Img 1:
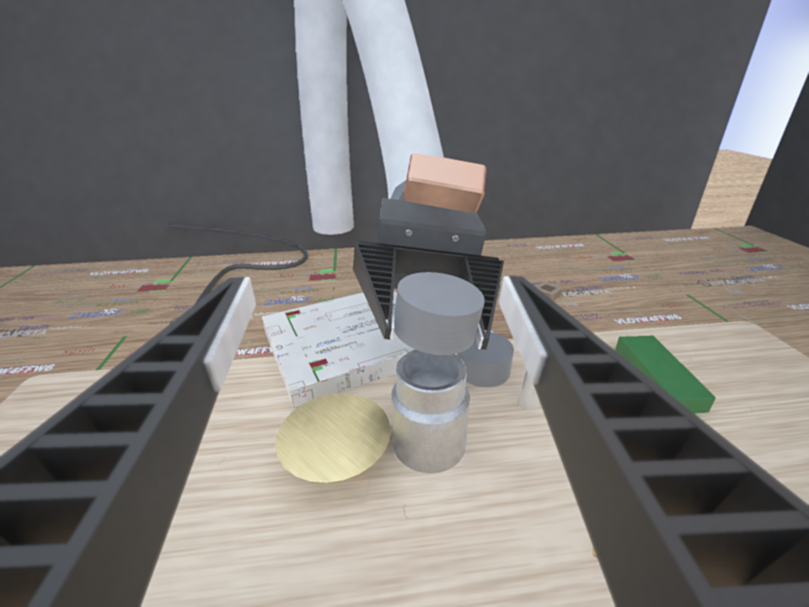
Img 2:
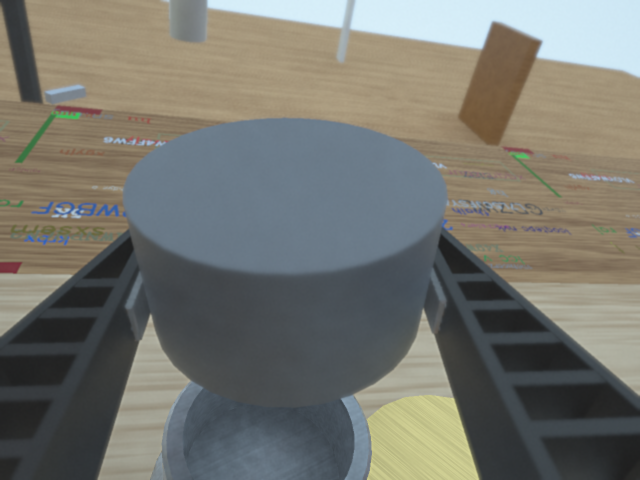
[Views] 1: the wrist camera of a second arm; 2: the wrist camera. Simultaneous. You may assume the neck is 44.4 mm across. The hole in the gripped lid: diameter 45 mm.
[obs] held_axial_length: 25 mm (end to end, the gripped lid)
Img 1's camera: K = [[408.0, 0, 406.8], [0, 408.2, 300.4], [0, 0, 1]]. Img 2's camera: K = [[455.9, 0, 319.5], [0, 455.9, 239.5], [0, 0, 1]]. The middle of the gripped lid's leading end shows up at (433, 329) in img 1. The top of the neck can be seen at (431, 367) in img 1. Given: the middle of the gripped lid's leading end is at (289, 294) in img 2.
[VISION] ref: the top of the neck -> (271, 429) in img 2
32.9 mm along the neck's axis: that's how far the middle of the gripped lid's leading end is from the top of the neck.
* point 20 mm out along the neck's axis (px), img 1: (431, 341)
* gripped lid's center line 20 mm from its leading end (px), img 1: (439, 299)
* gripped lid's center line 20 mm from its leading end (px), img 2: (289, 201)
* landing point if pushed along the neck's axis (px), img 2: (270, 402)
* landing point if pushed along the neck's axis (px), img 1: (432, 374)

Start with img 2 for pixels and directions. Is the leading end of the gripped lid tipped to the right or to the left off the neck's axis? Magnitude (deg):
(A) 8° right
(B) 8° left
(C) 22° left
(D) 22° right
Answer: A

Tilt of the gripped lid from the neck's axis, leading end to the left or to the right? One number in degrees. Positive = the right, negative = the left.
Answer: 8

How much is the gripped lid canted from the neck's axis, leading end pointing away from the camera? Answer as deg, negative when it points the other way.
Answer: 1

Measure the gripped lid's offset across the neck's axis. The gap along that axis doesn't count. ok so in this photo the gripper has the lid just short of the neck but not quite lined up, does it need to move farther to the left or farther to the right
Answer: farther to the right

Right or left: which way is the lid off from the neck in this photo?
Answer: It's off to the left.

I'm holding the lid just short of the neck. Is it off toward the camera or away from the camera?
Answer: It's off away from the camera.

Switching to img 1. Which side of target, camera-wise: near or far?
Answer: Near.

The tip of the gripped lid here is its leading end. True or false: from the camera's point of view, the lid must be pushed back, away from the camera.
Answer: True
